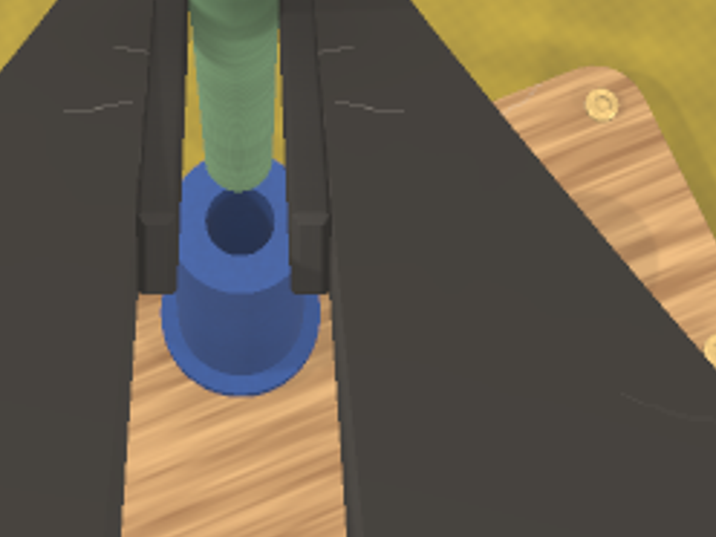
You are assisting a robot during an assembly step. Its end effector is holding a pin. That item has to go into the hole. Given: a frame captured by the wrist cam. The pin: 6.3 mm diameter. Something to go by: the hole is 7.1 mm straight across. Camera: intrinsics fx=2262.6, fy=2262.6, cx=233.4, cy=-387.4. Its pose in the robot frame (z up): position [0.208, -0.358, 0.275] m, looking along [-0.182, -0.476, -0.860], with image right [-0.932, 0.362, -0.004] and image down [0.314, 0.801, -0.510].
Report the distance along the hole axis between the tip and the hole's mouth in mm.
25.4 mm

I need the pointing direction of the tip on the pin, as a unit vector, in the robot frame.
[-0.04, -0.10, -0.99]

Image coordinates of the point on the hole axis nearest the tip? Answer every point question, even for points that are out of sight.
x=239, y=144

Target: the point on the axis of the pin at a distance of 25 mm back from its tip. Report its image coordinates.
x=236, y=99

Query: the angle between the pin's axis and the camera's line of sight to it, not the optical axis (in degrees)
11

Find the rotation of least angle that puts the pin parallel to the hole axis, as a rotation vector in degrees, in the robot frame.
[6, -3, 0]

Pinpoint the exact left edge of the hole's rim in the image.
x=205, y=221

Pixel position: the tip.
x=238, y=157

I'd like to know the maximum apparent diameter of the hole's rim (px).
69

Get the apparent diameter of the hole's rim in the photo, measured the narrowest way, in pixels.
69

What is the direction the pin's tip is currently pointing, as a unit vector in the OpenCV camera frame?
[0.01, 0.41, 0.91]

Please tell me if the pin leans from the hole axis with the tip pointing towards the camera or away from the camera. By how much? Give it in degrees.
6° away

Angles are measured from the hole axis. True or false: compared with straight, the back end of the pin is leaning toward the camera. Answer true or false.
true

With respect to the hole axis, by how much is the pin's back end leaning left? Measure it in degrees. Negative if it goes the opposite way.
0

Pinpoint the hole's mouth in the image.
x=240, y=221

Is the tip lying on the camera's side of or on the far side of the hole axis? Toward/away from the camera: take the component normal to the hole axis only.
Camera's side

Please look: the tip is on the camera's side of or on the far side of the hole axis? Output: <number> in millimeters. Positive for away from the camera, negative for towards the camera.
-1.2

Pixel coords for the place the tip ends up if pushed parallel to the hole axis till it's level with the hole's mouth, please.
x=239, y=232

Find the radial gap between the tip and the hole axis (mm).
1.2

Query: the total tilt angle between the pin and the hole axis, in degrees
7
